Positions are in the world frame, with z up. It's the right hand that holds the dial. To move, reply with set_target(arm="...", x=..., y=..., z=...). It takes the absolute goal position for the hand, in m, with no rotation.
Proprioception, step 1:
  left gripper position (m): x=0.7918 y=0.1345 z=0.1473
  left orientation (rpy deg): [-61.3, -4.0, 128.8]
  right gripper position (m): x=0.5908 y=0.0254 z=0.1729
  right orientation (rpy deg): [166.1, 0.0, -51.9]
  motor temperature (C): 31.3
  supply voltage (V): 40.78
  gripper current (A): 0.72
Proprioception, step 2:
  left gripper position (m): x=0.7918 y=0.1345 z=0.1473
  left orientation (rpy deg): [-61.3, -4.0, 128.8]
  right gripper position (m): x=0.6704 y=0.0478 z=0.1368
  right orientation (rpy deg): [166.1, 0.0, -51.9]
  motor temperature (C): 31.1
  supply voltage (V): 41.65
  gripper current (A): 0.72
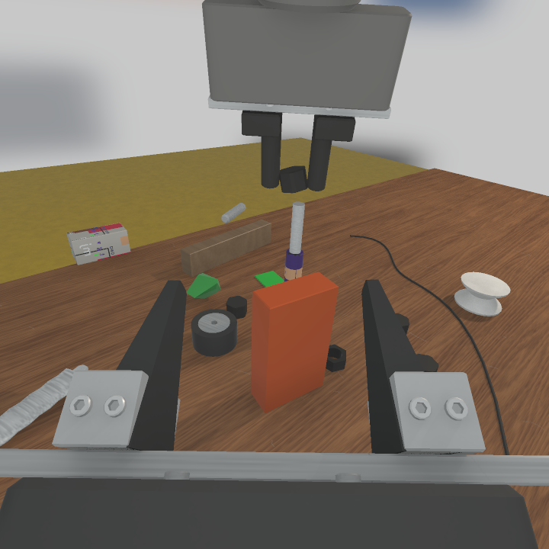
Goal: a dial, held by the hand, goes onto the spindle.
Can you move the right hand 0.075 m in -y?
set_target(arm="right", x=0.6704, y=-0.0272, z=0.1368)
